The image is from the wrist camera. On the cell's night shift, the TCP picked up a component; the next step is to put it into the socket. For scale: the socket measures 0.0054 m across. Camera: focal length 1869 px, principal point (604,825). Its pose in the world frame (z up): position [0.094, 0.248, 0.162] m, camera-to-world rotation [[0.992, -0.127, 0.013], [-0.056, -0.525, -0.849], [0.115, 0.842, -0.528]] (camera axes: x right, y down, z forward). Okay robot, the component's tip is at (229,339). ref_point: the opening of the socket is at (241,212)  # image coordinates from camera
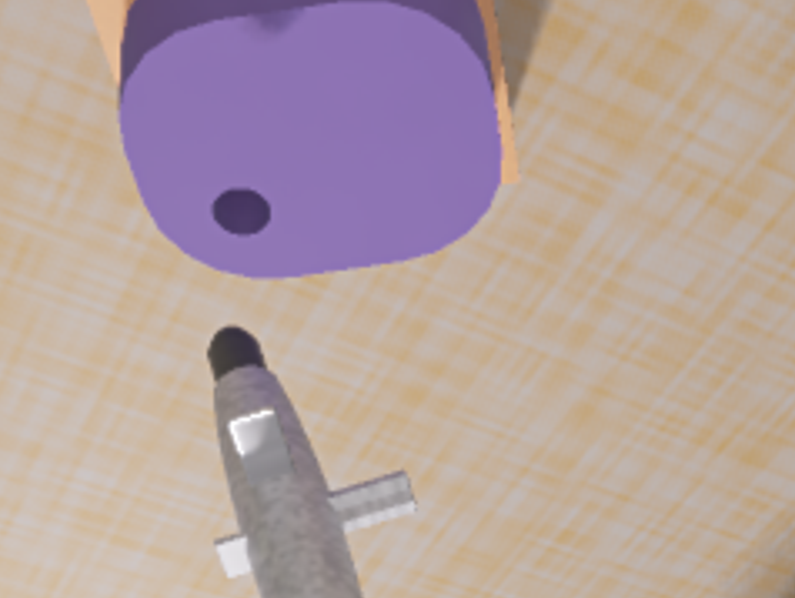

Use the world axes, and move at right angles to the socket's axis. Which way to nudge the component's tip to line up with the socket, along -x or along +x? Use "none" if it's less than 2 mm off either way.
none

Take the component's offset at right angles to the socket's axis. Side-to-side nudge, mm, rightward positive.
1.2 mm

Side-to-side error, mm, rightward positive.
-1.2 mm

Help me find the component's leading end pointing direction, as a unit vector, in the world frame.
[-0.21, 0.03, -0.98]

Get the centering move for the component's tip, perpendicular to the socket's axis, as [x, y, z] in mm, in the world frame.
[1.6, 1.4, 0.0]

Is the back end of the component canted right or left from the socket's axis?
right

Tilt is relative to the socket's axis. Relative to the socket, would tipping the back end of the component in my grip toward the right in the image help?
No

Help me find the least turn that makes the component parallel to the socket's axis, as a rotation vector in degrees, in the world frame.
[-2, -12, 0]

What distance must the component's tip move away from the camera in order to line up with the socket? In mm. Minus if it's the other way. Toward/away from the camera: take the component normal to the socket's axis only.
-1.7
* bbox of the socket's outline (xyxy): [212, 188, 271, 235]
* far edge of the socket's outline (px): (242,235)
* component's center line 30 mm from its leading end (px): (310,590)
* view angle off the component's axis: 43.3°
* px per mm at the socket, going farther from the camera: 8.7
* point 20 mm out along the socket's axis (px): (244,365)
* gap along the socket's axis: 15.0 mm
